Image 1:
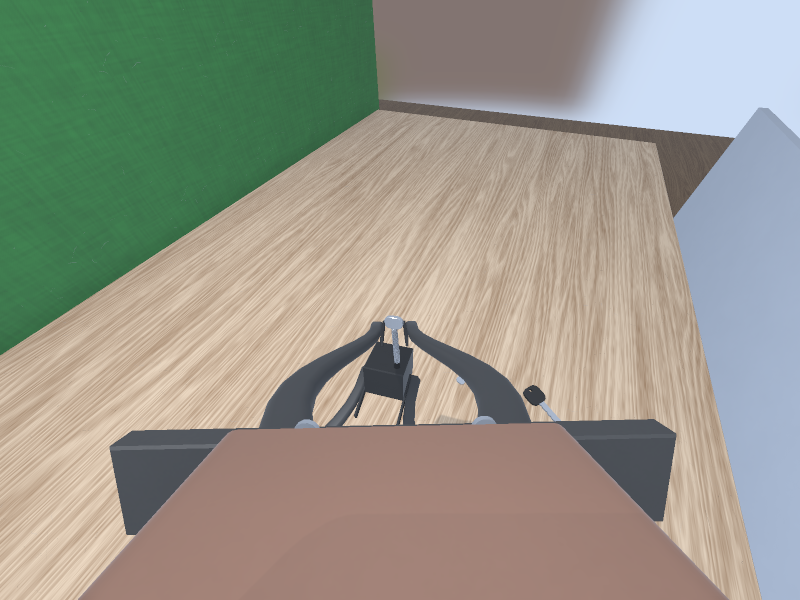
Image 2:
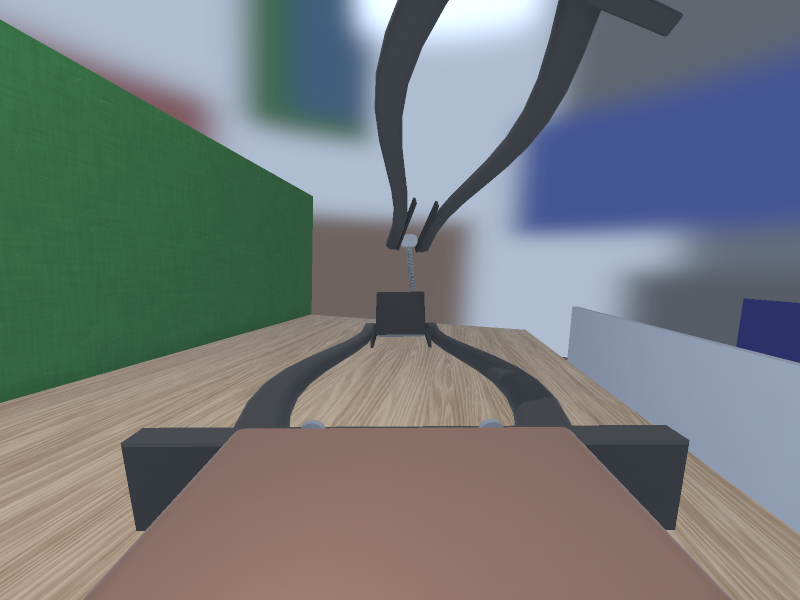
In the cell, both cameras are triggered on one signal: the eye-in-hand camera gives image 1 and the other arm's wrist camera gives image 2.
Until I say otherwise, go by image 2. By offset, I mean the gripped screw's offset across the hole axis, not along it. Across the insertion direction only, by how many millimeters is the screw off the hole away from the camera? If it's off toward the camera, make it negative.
+1.5 mm

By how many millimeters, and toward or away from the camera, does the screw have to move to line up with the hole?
1.5 mm toward the camera.

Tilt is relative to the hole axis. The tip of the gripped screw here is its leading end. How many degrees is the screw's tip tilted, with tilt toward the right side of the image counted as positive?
4°
